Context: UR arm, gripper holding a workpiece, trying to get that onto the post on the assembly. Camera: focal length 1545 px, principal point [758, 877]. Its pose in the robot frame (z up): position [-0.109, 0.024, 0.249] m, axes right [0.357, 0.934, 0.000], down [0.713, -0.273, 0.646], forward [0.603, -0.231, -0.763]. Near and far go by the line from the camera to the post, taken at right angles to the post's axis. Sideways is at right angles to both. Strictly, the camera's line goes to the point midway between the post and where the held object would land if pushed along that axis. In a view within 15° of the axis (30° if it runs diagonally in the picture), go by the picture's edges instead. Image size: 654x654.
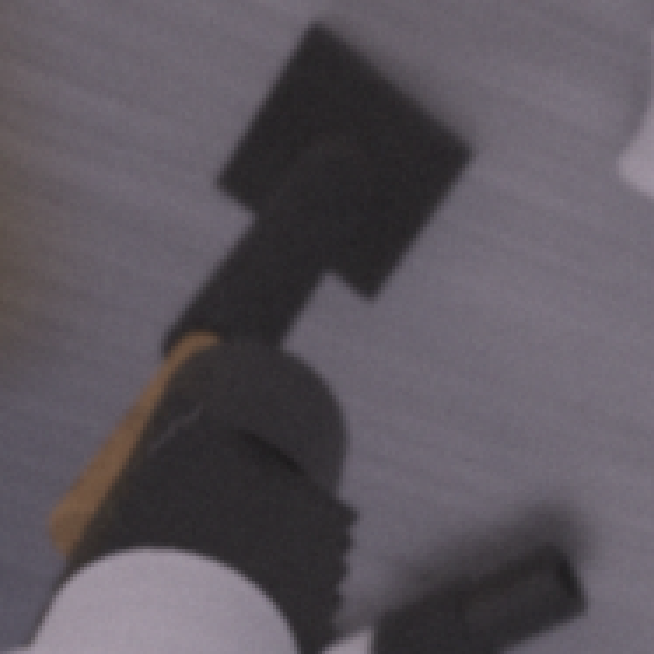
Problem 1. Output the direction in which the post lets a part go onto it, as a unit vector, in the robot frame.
[0.00, 0.00, -1.00]
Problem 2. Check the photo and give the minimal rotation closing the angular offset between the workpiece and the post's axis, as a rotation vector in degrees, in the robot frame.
[9, 1, 0]
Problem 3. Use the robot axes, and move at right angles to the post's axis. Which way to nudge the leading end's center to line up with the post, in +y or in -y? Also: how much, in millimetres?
-y, 28.7 mm
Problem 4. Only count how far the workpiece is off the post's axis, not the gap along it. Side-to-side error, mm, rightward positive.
6.1 mm
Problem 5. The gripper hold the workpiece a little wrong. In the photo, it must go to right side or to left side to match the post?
Left side
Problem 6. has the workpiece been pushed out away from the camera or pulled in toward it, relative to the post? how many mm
pulled in toward the camera, 29.3 mm
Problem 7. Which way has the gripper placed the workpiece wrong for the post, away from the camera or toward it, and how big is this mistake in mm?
Toward the camera, 29.3 mm.
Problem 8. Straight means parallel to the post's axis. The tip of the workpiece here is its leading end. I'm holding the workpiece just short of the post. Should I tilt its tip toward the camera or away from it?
Toward the camera.
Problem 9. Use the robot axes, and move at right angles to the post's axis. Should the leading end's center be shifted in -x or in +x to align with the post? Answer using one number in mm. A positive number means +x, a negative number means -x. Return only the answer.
8.8
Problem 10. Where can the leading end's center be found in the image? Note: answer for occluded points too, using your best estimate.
[254, 430]
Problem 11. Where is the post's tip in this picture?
[87, 540]
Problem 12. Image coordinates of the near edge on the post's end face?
[101, 517]
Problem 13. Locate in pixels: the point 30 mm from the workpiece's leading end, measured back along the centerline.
[193, 606]
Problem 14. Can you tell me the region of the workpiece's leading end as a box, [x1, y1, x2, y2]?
[159, 338, 347, 515]
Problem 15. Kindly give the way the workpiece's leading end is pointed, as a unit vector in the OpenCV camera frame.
[-0.14, -0.59, 0.80]
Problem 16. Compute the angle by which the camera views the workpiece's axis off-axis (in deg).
22°
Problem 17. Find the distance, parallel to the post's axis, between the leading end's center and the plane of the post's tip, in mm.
17.2 mm
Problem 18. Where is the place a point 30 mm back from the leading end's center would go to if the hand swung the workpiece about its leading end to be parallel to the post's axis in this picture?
[133, 637]
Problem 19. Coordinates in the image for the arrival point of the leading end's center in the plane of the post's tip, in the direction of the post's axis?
[305, 343]
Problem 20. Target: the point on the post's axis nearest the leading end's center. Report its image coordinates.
[19, 638]
